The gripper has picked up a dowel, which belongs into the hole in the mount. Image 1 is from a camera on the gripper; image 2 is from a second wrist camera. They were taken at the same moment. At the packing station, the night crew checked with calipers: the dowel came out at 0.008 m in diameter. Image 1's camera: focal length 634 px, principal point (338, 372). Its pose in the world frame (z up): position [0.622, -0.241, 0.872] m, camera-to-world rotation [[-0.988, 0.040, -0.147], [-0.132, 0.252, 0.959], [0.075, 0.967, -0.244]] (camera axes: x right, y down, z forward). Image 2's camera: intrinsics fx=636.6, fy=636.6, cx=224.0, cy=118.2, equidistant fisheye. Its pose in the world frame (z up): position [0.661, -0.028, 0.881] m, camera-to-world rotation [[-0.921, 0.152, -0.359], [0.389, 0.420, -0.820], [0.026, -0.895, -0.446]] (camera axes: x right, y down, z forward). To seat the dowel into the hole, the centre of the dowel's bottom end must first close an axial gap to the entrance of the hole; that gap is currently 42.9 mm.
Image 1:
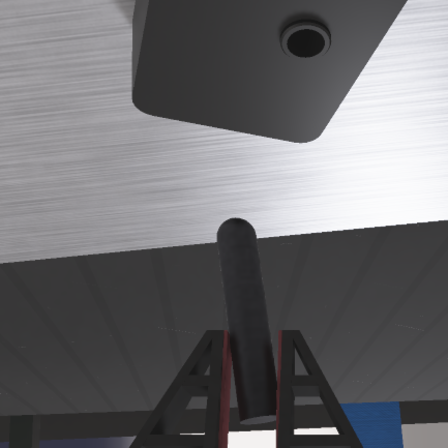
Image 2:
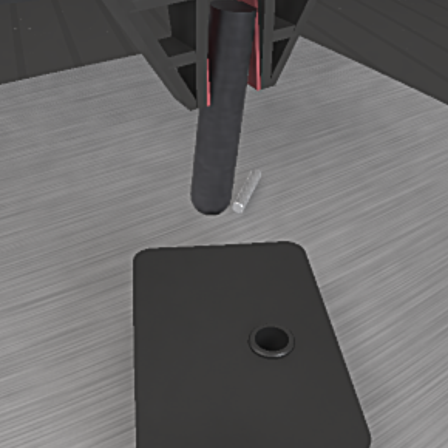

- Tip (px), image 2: (209, 212)
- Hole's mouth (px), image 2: (271, 338)
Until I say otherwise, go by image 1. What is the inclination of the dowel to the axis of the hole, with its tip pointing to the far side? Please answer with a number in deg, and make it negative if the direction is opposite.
-1
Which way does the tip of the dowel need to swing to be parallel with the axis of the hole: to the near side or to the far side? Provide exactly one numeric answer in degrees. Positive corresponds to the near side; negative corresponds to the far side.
-1
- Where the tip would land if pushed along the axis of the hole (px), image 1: (227, 42)
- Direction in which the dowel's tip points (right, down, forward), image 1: [-0.16, -0.96, 0.22]
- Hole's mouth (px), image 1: (305, 43)
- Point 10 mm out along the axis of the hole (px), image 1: (308, 82)
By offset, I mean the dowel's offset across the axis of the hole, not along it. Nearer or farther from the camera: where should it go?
farther
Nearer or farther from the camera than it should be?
nearer
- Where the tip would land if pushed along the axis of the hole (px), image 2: (206, 359)
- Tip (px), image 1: (234, 220)
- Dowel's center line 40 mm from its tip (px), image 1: (260, 412)
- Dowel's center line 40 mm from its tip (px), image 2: (232, 13)
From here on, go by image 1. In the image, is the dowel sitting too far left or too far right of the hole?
Left
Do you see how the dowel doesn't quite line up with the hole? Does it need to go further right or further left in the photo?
It needs to go further right.
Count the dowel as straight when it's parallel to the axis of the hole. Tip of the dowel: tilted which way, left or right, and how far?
5° to the left
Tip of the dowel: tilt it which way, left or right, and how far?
5° to the right
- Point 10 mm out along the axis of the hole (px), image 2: (274, 309)
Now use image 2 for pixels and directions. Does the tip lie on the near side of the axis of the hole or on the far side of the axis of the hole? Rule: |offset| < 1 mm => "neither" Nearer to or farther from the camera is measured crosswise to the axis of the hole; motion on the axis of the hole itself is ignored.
Near side
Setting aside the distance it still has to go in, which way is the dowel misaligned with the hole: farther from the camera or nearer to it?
Nearer
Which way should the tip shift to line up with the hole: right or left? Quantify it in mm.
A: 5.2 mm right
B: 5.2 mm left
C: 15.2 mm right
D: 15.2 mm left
C
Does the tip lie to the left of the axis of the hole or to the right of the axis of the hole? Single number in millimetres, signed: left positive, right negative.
15.2
